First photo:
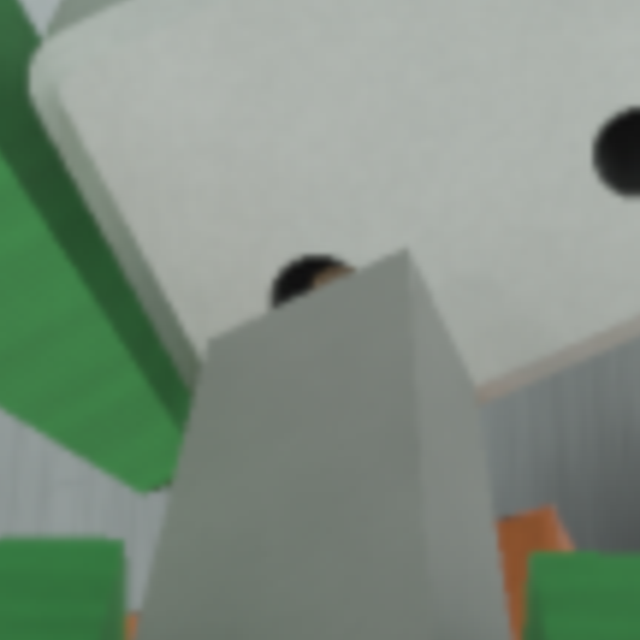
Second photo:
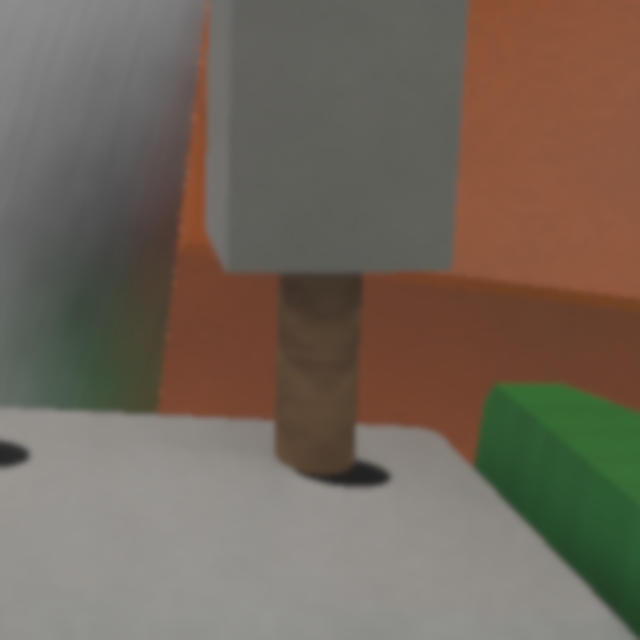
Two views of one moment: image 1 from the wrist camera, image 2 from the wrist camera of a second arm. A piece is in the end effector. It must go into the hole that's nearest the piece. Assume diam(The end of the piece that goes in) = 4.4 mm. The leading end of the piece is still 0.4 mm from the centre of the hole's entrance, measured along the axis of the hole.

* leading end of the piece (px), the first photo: (344, 303)
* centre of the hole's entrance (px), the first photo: (317, 298)
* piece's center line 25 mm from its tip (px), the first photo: (338, 432)
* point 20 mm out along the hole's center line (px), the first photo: (310, 444)
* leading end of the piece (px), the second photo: (313, 457)
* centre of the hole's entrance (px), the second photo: (340, 470)
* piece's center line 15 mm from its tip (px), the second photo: (323, 204)
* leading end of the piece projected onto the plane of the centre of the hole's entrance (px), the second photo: (313, 464)
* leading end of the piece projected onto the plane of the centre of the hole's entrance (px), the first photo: (344, 301)

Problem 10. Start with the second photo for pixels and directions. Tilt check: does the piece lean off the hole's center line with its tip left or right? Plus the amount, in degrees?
right, 1°

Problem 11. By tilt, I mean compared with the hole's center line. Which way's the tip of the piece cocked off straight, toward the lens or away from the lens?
Away

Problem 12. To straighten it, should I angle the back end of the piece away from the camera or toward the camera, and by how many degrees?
Away from the camera, 7 degrees

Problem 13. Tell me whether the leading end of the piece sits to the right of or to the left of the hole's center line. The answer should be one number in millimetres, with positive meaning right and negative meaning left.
-1

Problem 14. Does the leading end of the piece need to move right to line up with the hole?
yes
